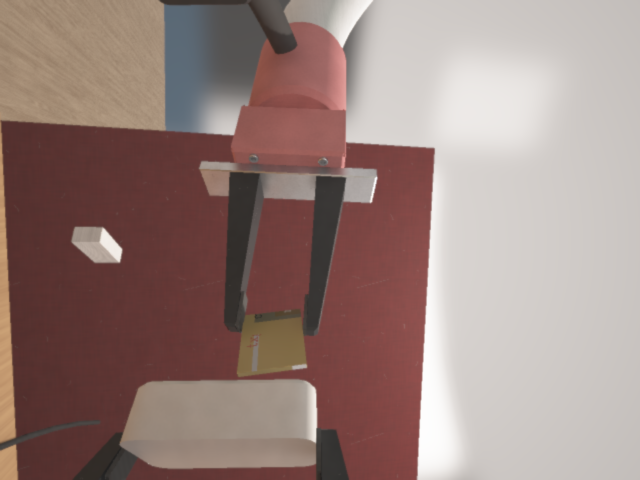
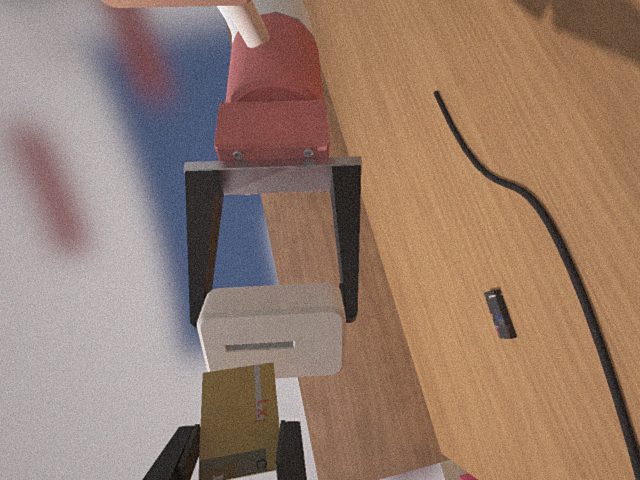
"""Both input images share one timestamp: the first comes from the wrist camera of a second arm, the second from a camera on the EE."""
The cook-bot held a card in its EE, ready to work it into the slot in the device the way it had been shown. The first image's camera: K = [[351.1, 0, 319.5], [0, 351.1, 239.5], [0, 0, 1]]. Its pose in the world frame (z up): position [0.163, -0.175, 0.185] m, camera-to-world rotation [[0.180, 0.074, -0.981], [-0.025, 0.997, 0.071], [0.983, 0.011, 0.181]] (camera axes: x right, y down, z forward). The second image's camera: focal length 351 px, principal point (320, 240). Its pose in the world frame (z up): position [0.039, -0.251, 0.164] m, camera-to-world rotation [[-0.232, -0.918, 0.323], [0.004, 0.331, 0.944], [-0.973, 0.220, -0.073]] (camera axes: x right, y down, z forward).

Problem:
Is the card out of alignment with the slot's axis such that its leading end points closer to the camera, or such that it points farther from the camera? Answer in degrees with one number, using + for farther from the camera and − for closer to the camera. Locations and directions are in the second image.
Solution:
-19
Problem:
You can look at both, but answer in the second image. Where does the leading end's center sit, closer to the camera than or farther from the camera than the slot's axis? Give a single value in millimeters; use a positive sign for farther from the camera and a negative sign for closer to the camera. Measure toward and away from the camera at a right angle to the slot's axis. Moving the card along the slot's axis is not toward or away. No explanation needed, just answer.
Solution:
1.8
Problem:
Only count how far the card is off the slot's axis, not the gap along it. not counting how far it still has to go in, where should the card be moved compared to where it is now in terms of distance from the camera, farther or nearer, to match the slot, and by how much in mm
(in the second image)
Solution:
nearer, 1.8 mm
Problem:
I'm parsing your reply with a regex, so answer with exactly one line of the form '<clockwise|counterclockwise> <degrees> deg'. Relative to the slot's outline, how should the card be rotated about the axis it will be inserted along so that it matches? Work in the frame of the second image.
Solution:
counterclockwise 2 deg
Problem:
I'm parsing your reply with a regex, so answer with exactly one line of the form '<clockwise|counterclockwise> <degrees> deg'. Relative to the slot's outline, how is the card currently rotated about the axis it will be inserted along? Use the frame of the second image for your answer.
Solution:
clockwise 2 deg
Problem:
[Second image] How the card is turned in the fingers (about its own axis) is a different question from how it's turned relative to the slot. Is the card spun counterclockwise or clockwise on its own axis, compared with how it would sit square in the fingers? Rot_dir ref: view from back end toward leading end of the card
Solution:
clockwise
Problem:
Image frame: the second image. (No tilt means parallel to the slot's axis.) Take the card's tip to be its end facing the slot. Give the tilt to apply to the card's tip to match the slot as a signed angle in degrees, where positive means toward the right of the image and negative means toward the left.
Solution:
+11°
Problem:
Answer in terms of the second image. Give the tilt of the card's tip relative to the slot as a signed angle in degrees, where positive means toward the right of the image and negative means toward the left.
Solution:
-11°
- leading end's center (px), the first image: (272, 370)
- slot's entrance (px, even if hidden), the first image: (250, 397)
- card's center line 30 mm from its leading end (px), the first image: (272, 316)
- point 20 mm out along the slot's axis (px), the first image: (256, 341)
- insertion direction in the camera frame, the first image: [0.01, 0.73, -0.69]
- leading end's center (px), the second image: (239, 368)
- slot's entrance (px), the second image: (260, 346)
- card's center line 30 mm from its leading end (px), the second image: (241, 468)
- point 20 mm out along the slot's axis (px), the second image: (254, 392)
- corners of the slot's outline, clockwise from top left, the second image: (225, 346), (293, 341), (293, 347), (226, 351)
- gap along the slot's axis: 9.2 mm
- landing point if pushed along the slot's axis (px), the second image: (242, 348)
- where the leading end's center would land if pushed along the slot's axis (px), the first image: (270, 397)
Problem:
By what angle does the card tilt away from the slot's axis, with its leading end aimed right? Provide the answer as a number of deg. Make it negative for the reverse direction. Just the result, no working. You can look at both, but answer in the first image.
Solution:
3
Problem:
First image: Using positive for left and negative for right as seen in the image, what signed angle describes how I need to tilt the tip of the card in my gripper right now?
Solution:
3°
